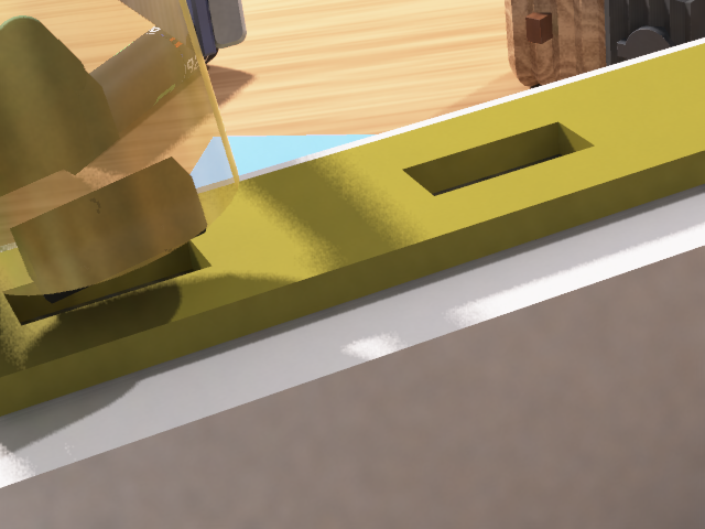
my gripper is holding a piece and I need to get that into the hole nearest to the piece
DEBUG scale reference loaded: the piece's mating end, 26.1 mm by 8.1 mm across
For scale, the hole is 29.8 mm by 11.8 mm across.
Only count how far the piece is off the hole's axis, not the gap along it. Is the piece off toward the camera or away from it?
toward

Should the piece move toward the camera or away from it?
away

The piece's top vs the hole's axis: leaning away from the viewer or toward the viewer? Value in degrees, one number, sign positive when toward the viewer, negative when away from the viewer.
3

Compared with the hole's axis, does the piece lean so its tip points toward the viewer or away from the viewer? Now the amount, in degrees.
away, 3°

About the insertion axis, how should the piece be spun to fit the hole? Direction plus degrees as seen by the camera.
CW 2°

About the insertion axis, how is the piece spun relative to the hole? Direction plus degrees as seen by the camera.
CCW 2°

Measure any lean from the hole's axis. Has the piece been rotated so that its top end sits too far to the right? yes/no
no

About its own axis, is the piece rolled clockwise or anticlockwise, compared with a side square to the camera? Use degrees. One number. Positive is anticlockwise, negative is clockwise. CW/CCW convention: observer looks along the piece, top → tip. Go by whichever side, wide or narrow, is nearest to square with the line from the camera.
10

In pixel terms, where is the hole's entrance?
(107, 278)

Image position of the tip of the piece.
(121, 257)

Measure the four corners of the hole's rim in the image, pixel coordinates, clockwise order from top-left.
(2, 291), (186, 235), (212, 265), (21, 325)

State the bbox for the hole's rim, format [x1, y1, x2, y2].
[2, 235, 212, 325]

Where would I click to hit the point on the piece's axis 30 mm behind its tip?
(56, 80)

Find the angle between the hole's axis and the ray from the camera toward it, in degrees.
62°

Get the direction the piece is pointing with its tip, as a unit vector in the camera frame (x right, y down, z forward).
[0.22, 0.81, 0.54]

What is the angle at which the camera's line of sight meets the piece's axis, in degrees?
60°

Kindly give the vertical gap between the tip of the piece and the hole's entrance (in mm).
4.9 mm

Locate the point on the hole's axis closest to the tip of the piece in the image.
(101, 250)

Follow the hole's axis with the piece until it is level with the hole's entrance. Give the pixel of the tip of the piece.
(126, 285)
